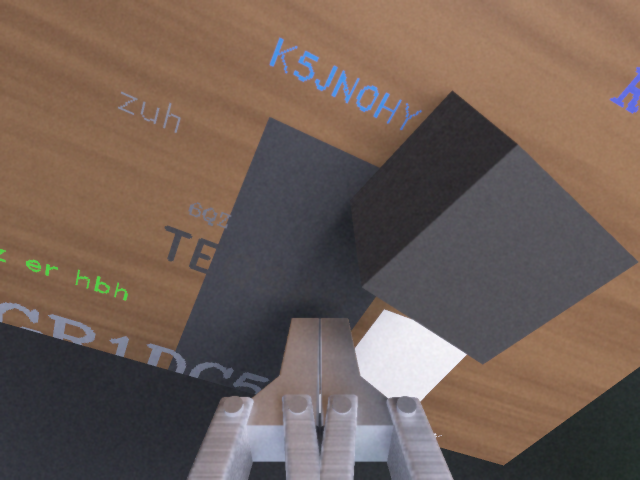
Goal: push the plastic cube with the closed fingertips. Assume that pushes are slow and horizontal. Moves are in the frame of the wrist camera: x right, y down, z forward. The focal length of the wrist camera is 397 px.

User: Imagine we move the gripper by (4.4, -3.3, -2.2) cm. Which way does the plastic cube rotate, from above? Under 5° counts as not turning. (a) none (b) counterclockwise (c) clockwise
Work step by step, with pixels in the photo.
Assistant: The push goes from (319, 336) to (489, 227).
In the photo, it goes mostly right.
The center of mass is at (467, 225). Projected to the push's height, it's at (459, 212).
The push's line passes below the center of mass.
Pushing right, below the center of mass, turns it counterclockwise.
Answer: b
